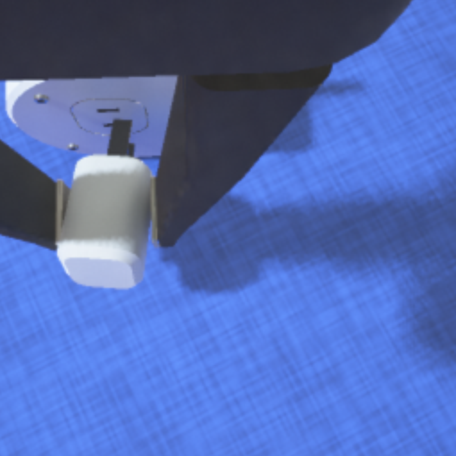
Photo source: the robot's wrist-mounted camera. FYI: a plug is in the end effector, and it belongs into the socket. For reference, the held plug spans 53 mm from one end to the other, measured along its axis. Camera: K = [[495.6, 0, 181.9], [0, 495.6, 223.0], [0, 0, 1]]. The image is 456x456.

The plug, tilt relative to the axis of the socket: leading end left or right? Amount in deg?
Right, 9°
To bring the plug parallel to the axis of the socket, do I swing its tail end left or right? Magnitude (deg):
Right, 9°
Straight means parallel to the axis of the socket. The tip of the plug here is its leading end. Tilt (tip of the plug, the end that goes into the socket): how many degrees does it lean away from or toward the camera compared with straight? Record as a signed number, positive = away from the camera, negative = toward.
17°
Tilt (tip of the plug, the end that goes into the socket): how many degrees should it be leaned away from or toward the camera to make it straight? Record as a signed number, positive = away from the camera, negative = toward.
-17°
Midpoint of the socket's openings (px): [111, 118]
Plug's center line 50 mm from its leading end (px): [102, 264]
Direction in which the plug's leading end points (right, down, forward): [0.08, -0.88, 0.48]
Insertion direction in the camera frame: [-0.04, -0.98, 0.18]
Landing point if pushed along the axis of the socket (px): [124, 118]
